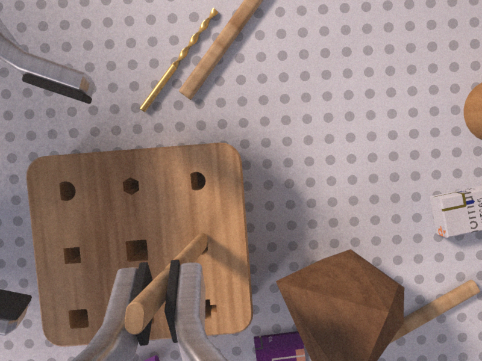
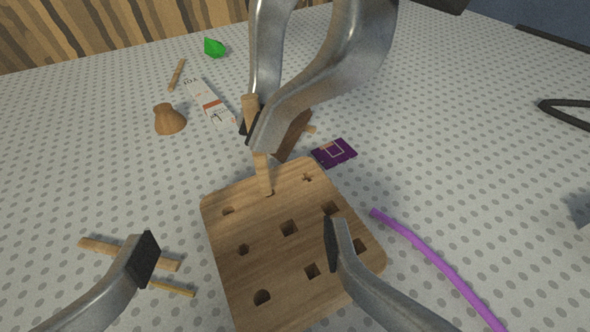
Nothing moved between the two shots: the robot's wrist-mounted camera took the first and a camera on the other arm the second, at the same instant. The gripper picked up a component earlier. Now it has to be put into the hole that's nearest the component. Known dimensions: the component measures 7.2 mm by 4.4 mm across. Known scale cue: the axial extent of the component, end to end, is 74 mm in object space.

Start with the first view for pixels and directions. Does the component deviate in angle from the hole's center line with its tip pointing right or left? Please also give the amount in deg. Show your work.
Tip at x=202, y=241
50 mm back along its center line: x=166, y=281
If it were straight, that would be at x=183, y=280
The difference has a component of 17.2 px left
At about 3.61 px/mm, that's 17.2 / 3.61 = 4.8 mm
Its back end leans asin(4.8 / 50) = 6° that way, so its tip points right
Answer: right, 6 deg
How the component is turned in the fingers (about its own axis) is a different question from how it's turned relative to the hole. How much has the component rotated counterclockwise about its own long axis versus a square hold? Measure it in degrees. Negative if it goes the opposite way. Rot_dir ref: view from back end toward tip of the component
-12
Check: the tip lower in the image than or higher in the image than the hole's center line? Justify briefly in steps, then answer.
Tip at x=202, y=241, hole at x=201, y=245
Gap along the axis ≈ 0.6 mm
Pushed straight in, it lands at x=202, y=241
Its miss has a component of 4.6 px up in the image
Scale that way ≈ 2.39 px/mm
Offset = 4.6 / 2.39 = 1.9 mm
Answer: higher
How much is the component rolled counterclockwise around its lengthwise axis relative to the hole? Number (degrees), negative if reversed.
-12
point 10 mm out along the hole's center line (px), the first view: x=199, y=251
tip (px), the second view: x=266, y=193
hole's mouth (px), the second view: x=269, y=193
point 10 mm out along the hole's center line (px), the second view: x=267, y=183
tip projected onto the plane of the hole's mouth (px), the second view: x=266, y=194
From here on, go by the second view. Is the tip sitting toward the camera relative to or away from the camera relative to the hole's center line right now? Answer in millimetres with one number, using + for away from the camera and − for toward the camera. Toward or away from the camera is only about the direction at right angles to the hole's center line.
0.0
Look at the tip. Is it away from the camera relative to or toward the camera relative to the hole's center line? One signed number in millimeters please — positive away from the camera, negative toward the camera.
0.0
